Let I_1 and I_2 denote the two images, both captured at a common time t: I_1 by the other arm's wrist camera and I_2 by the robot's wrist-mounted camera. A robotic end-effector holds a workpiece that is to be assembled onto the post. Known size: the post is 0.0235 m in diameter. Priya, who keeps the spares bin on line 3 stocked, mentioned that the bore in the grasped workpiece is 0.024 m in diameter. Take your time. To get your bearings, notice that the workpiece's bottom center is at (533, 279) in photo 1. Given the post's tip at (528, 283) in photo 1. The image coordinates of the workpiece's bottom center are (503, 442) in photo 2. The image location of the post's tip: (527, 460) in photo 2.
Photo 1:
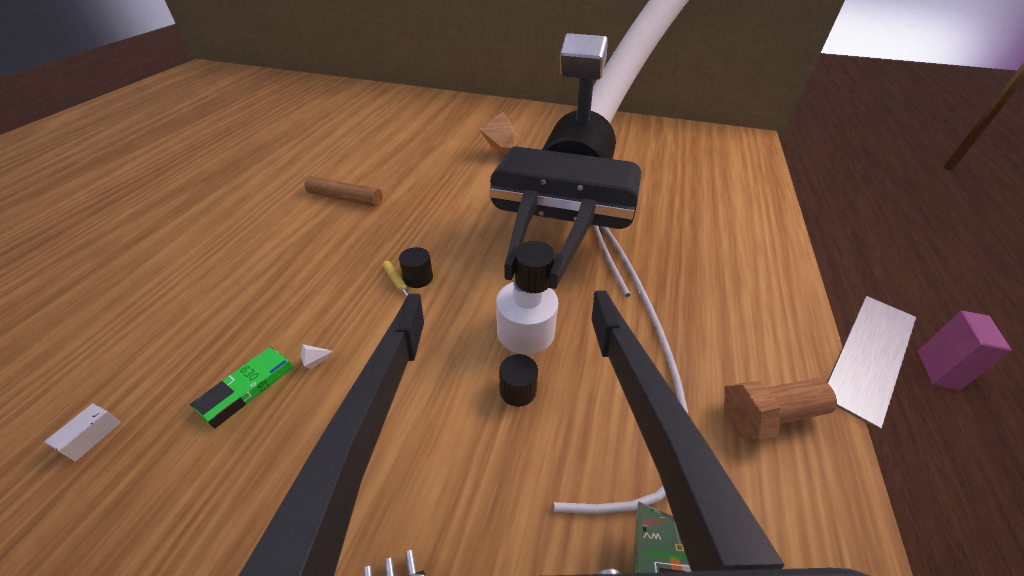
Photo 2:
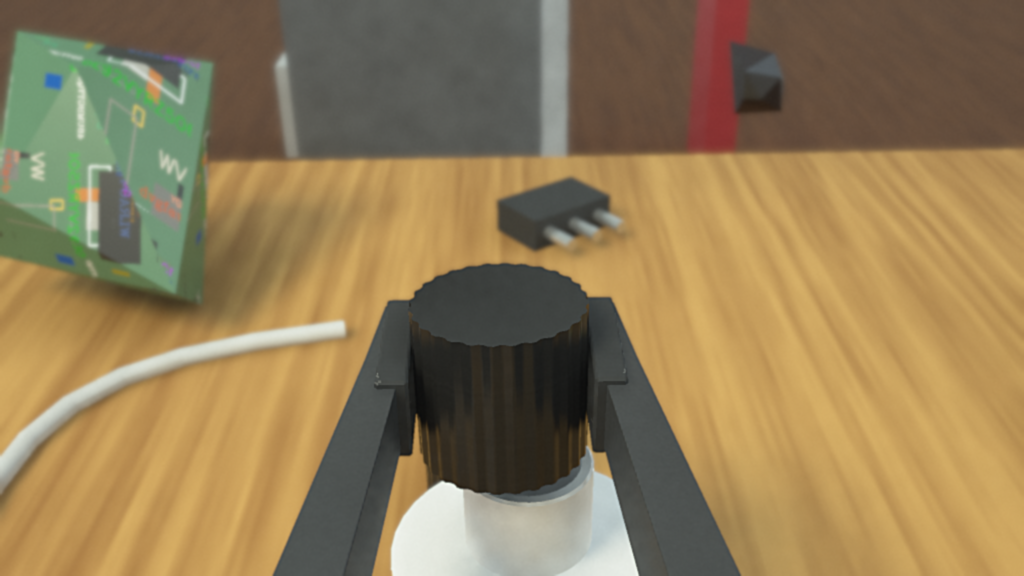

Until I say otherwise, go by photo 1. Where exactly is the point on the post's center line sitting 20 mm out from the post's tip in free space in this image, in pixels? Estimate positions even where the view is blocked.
(528, 264)
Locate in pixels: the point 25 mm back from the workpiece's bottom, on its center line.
(534, 256)
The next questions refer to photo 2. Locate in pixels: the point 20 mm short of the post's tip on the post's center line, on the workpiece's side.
(526, 365)
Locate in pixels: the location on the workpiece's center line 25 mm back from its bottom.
(499, 316)
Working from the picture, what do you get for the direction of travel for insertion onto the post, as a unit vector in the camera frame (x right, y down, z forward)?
[0.01, 0.87, 0.49]
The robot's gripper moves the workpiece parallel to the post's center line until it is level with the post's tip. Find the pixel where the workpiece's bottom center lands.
(504, 461)
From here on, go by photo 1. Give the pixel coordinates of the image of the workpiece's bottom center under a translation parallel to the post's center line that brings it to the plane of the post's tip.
(533, 283)
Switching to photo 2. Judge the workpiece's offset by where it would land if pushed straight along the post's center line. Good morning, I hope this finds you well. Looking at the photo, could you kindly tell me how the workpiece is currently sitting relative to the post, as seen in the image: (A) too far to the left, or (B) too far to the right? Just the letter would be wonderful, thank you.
A
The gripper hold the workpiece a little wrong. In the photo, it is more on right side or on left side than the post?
Left side
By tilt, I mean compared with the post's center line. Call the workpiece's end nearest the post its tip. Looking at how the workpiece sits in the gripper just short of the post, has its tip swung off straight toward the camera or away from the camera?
Its tip has swung 2° toward the camera.
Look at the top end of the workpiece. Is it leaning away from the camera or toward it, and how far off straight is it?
Away from the camera, 2 degrees
